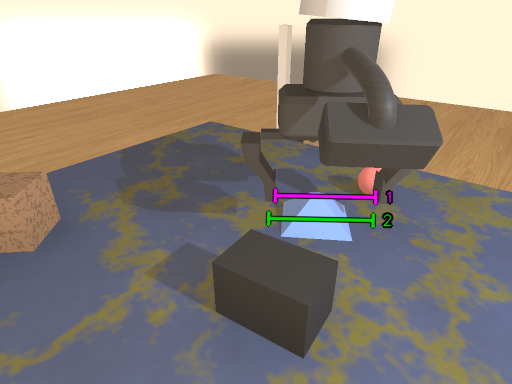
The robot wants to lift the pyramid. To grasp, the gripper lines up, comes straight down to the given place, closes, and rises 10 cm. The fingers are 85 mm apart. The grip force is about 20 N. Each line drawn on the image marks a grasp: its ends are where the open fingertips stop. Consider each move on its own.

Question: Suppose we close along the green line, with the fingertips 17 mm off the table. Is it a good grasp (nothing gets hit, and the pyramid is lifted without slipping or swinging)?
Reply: No.

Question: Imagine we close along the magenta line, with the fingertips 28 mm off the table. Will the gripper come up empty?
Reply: Yes.
